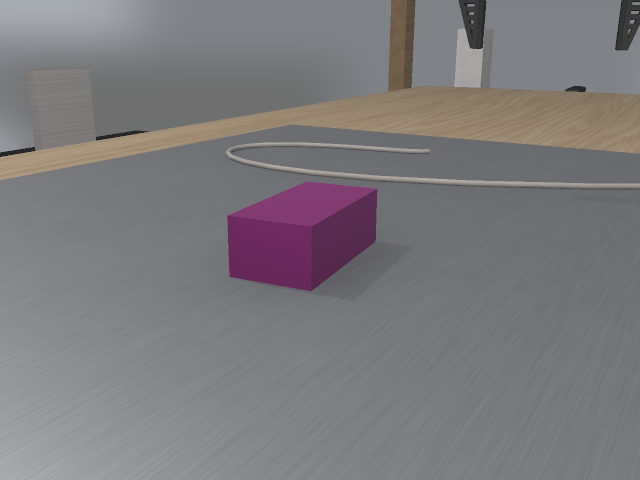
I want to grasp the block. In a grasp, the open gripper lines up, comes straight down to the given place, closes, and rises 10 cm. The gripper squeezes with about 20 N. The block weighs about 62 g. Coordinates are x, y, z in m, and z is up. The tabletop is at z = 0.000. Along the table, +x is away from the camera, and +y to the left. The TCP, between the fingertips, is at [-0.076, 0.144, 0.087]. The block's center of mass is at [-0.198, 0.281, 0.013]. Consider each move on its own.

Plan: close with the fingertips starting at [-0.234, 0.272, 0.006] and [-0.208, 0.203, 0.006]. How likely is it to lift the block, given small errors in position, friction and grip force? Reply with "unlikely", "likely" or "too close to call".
unlikely

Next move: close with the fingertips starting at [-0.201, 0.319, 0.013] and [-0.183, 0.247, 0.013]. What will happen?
It's held firmly, and lifts cleanly.

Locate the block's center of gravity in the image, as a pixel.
[308, 229]

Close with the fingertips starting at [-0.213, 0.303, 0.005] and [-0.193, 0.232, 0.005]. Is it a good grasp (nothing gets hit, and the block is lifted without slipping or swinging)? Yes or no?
No

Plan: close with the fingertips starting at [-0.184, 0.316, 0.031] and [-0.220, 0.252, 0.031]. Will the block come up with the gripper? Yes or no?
No

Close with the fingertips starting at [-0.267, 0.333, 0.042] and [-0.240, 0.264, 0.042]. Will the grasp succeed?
No

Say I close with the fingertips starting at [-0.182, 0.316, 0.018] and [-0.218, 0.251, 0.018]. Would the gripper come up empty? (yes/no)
no

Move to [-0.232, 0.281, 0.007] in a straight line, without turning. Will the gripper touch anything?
Yes

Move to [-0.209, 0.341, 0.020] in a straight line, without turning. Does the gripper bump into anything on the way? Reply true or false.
true

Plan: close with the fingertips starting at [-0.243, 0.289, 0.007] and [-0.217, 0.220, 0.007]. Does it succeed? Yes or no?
No

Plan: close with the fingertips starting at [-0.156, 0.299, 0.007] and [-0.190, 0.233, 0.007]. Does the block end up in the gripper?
Yes.

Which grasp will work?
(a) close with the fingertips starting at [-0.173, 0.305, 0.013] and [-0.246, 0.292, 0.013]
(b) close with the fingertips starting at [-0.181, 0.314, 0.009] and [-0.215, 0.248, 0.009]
(b)

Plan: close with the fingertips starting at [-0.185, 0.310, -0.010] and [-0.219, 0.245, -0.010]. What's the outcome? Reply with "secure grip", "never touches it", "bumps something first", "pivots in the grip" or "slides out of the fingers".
bumps something first

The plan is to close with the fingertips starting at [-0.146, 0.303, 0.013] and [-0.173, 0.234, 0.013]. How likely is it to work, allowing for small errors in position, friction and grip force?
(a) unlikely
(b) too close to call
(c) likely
b

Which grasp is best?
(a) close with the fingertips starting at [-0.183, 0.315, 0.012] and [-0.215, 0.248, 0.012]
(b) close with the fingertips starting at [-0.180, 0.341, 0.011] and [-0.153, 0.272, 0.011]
(a)
